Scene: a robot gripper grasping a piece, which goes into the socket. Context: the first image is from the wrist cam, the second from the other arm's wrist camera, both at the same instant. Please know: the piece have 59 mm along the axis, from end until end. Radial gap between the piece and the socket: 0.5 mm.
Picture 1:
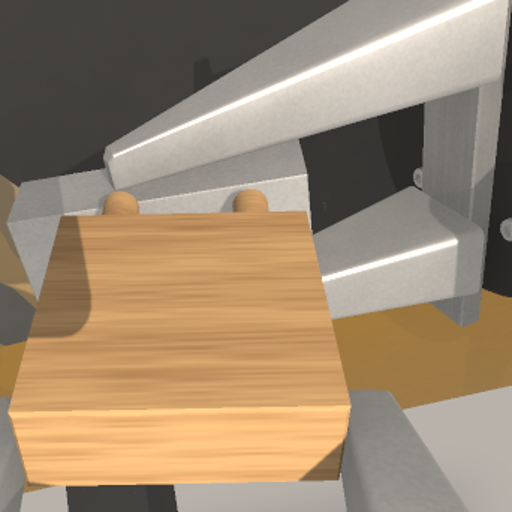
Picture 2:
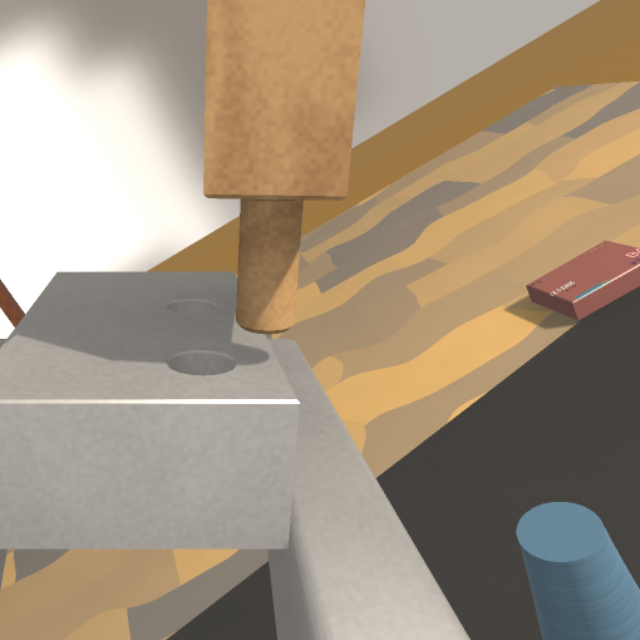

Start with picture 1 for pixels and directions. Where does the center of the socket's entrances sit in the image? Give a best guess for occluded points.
(196, 235)
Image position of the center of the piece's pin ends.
(185, 205)
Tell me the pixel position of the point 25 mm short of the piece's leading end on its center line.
(184, 285)
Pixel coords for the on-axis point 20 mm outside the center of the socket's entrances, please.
(197, 297)
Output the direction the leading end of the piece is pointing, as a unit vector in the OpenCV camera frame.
[-0.01, -0.68, 0.73]
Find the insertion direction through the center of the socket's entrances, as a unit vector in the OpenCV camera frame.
[-0.01, -0.68, 0.73]
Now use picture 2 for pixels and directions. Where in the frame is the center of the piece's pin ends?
(264, 299)
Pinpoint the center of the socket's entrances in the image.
(195, 330)
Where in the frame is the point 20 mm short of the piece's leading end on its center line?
(273, 128)
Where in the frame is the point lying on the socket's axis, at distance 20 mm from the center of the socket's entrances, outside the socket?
(199, 163)
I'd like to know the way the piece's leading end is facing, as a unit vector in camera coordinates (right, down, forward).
[0.00, 0.95, 0.32]
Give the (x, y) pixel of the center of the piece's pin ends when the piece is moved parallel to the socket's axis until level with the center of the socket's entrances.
(262, 328)
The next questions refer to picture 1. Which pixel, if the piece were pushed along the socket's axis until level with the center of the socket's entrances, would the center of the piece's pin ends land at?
(186, 194)
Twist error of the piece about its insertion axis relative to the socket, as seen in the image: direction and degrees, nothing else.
clockwise 9°
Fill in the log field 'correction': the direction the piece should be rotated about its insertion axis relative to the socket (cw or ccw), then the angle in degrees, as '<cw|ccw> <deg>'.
ccw 9
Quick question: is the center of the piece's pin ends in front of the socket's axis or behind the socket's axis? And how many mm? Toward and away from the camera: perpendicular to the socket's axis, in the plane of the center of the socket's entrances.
8 mm in front
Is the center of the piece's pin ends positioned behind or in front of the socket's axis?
in front
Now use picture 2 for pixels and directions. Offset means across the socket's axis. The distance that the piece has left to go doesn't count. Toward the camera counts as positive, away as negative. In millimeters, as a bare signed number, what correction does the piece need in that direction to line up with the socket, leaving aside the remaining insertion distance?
1
